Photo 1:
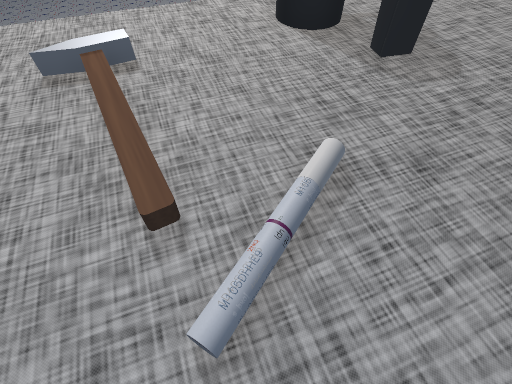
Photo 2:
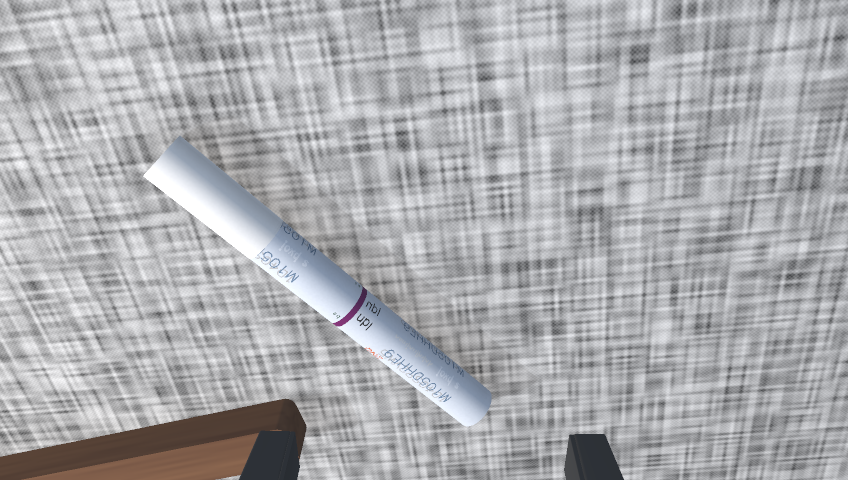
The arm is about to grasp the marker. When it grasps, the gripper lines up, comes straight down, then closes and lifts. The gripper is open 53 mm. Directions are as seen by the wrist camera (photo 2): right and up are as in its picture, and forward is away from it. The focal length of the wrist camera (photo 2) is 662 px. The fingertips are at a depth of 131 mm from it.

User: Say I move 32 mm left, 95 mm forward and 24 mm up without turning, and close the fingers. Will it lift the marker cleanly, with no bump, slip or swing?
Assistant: Yes

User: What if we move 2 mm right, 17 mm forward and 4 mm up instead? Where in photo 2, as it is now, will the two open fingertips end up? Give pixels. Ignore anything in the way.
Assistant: (320, 406) and (558, 408)

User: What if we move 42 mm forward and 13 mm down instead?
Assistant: (328, 449) and (531, 451)

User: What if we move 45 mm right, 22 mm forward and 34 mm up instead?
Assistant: (509, 273) and (740, 274)
